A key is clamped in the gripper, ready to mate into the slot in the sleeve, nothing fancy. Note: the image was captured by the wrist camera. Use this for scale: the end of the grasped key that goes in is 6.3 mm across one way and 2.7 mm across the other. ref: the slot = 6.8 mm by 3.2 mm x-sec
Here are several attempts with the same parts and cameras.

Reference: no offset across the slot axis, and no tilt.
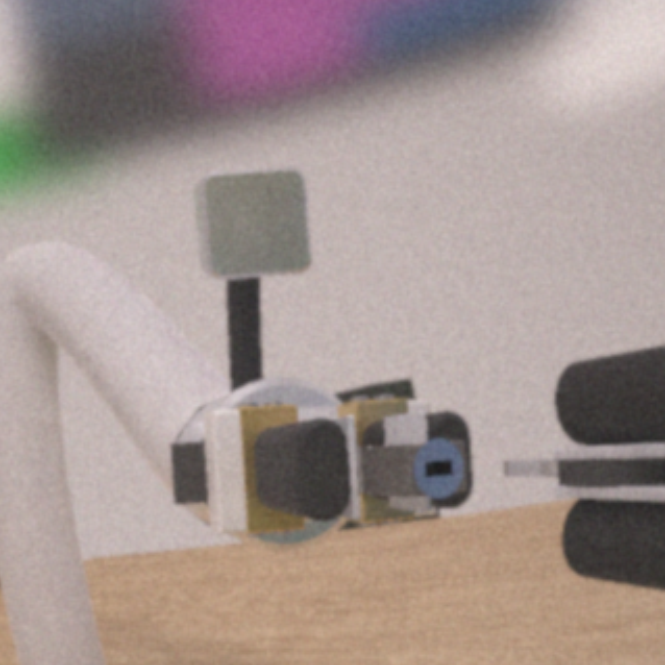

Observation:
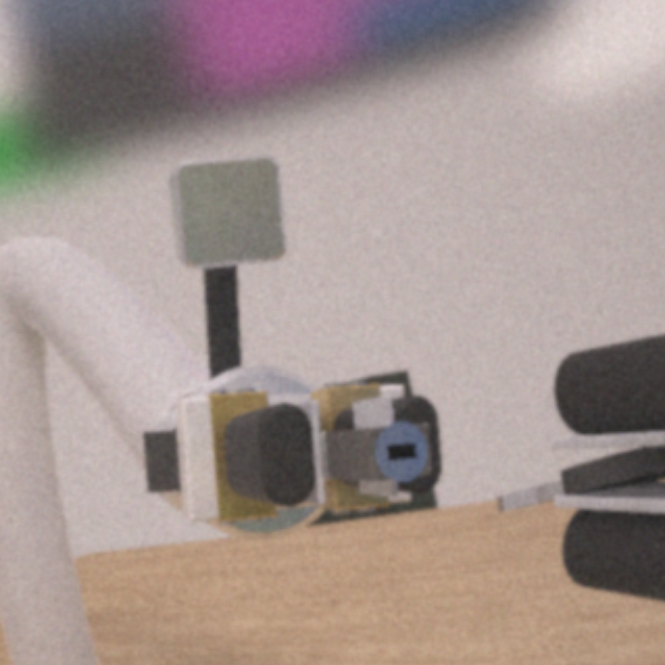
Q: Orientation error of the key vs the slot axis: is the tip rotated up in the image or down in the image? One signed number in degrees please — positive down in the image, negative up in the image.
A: 12

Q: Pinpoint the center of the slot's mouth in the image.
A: (401, 451)

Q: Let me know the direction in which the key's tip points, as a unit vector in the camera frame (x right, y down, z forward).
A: [-0.32, 0.23, 0.92]

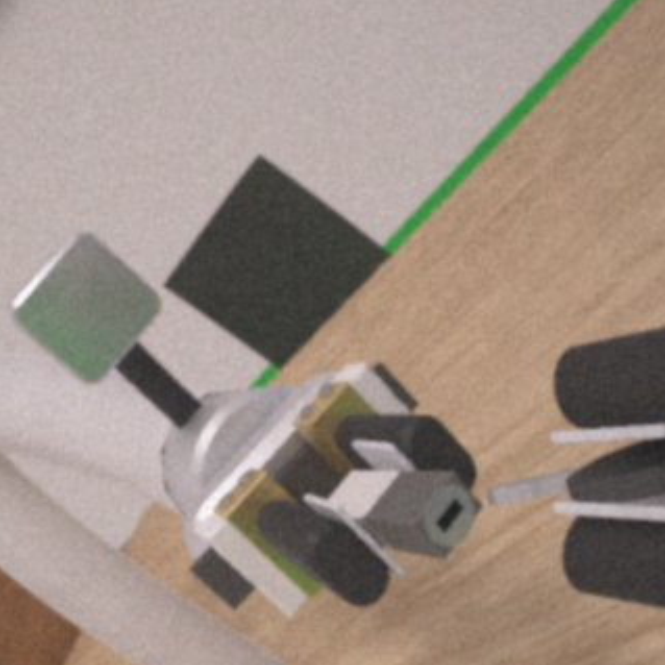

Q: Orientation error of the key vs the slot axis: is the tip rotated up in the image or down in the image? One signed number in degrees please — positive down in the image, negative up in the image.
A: 10

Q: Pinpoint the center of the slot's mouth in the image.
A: (449, 515)

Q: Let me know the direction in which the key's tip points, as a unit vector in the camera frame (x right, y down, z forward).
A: [-0.42, 0.19, 0.89]

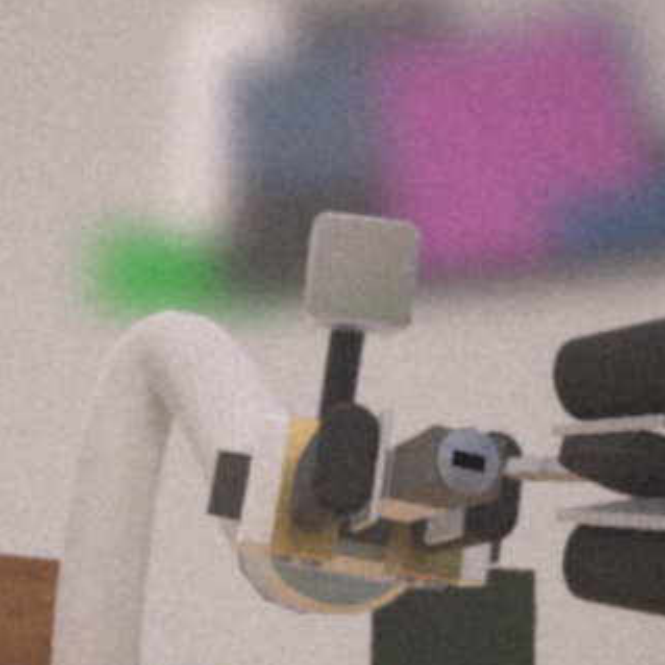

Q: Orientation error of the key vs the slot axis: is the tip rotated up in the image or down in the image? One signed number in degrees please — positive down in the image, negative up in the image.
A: -11

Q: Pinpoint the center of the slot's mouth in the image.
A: (468, 461)

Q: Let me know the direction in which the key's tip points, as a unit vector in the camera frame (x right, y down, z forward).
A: [-0.24, 0.04, 0.97]

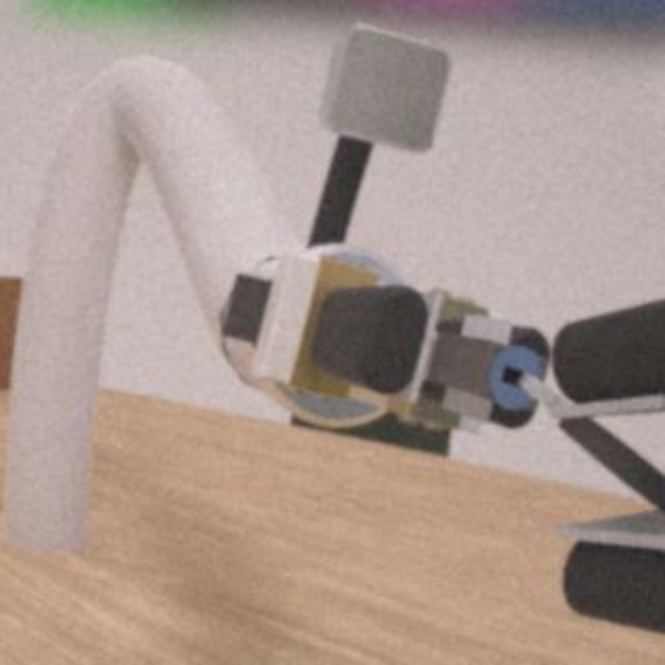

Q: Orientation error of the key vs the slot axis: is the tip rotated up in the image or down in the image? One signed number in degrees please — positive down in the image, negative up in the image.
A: -15

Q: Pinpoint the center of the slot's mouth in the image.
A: (516, 377)

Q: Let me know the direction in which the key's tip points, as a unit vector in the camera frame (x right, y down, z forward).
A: [-0.12, -0.44, 0.89]

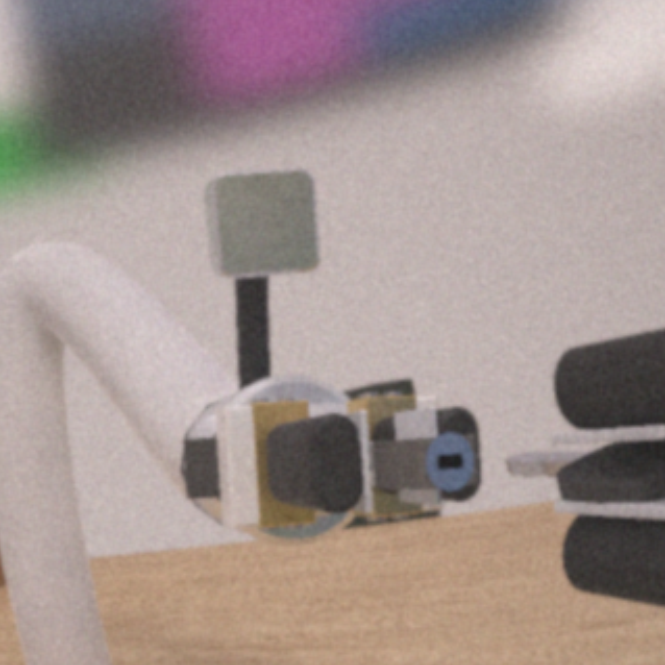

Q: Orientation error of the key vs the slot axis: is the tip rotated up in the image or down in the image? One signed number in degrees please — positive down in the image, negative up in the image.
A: -1

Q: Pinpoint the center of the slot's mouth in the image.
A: (450, 461)

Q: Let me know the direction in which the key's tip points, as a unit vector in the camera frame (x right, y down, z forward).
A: [-0.21, 0.02, 0.98]

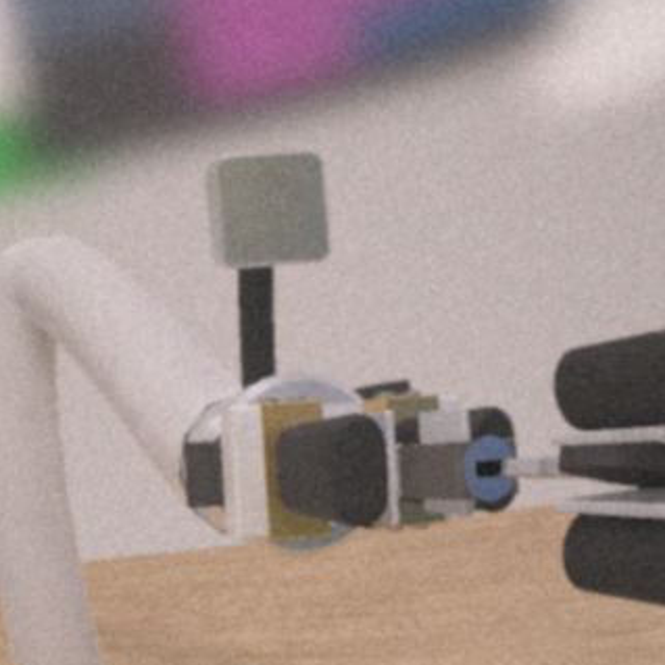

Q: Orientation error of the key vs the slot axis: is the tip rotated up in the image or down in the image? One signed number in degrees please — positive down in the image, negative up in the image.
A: 0

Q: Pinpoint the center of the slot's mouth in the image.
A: (489, 468)

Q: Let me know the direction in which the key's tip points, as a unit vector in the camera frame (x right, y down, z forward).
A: [-0.26, 0.04, 0.97]

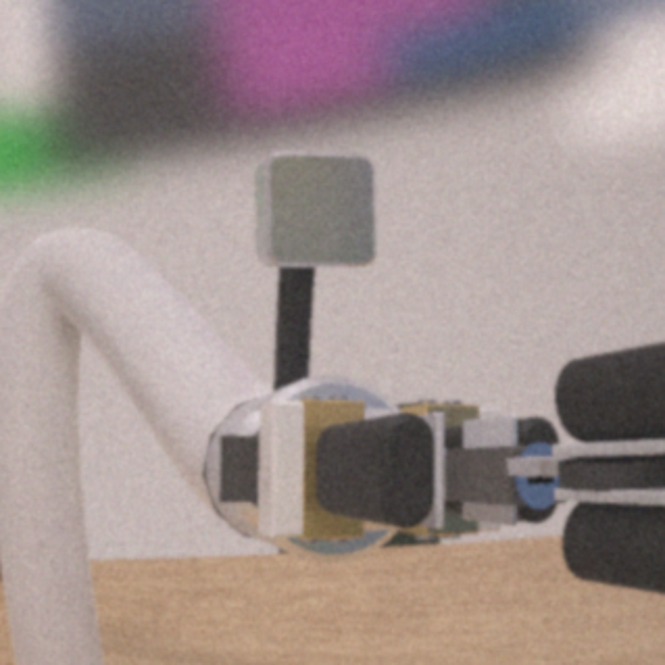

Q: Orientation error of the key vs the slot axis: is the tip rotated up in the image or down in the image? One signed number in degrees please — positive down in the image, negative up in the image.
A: 0

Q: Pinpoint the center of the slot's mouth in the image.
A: (540, 475)

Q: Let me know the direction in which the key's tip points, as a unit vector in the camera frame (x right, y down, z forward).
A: [-0.24, 0.03, 0.97]
